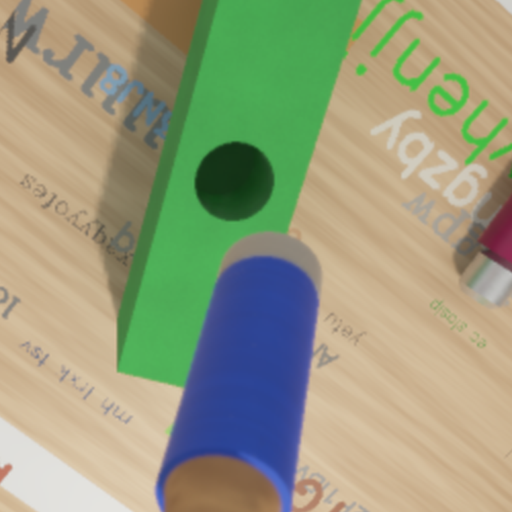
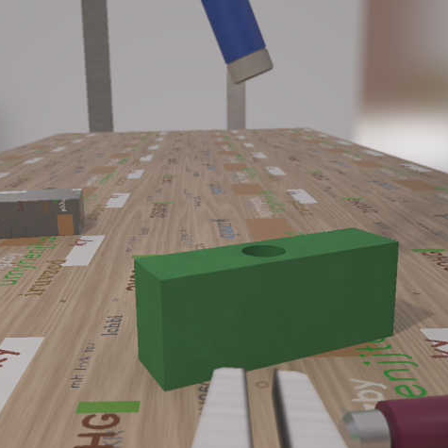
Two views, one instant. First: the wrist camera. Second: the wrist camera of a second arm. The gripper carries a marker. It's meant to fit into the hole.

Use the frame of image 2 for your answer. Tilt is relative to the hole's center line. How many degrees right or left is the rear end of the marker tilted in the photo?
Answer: 21.4° left.
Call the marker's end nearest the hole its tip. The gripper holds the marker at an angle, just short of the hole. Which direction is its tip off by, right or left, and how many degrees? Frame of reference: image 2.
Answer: Right, 21.4 degrees
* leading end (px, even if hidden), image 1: (271, 274)
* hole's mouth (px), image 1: (234, 182)
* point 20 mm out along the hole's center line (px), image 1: (244, 196)
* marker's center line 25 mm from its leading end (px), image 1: (253, 355)
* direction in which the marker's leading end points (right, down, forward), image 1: [0.26, -0.58, 0.77]
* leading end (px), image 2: (254, 77)
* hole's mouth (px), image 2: (263, 250)
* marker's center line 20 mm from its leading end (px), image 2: (236, 30)
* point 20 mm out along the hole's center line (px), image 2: (263, 206)
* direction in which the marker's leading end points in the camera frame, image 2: [0.39, 0.90, 0.21]
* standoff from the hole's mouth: 74.9 mm
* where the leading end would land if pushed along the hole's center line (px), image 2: (253, 251)
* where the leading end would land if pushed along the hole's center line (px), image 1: (225, 198)
